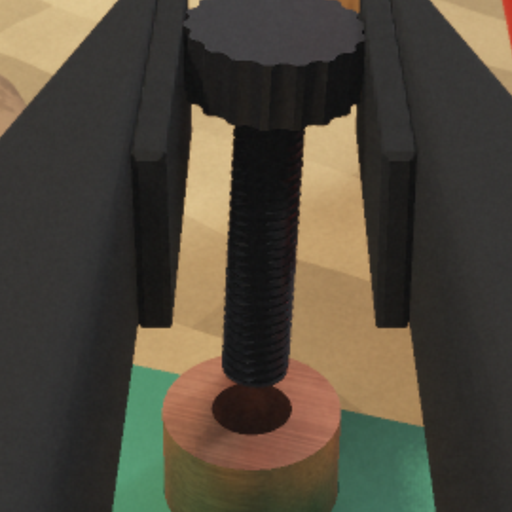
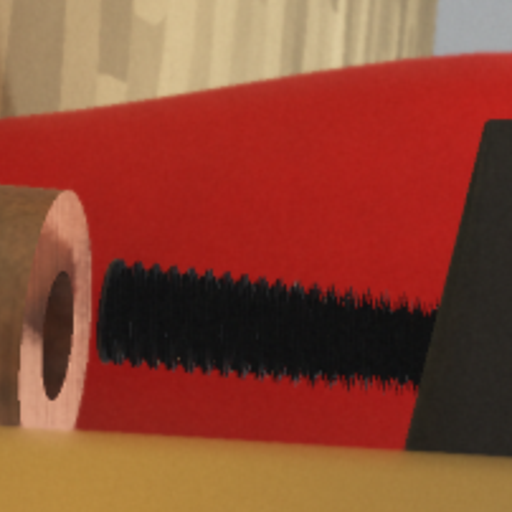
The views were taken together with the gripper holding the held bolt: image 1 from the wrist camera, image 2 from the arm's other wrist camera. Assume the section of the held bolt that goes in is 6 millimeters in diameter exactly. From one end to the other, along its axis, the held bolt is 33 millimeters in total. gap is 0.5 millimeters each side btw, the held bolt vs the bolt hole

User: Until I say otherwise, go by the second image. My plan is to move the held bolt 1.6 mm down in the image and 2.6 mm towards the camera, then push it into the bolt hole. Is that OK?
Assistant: Yes. It's already straight, so go ahead.
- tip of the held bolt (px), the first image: (254, 368)
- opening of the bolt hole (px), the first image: (251, 408)
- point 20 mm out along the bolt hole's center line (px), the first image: (253, 212)
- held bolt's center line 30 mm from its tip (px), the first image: (273, 62)
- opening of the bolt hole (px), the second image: (58, 335)
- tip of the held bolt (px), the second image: (107, 310)
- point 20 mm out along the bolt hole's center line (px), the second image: (434, 368)
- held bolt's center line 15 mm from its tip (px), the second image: (382, 342)
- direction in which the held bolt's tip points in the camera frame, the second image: [-0.99, -0.11, -0.07]
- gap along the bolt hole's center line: 1.9 mm
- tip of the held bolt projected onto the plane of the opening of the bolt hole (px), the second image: (71, 307)
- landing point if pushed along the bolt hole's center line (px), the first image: (254, 385)
